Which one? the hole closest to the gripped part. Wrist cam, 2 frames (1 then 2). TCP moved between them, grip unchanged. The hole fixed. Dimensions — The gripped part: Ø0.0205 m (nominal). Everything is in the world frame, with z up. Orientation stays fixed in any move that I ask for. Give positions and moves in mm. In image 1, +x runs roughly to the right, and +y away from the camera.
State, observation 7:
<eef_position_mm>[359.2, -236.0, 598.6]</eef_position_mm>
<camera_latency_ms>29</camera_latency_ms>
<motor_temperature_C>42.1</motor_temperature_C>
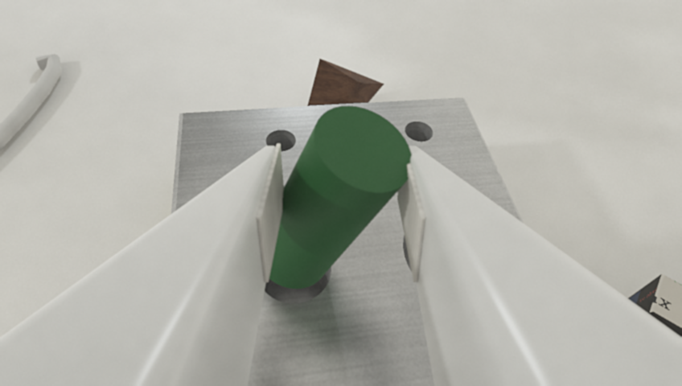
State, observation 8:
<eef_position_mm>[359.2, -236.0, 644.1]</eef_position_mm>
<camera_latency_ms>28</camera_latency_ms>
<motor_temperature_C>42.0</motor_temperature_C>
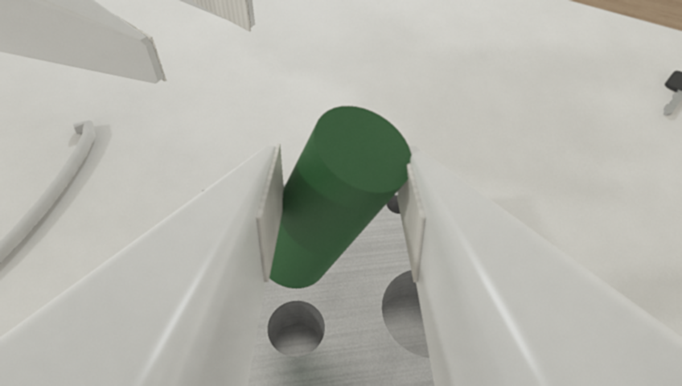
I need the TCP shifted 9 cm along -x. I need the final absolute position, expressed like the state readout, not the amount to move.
[269.2, -236.0, 644.1]
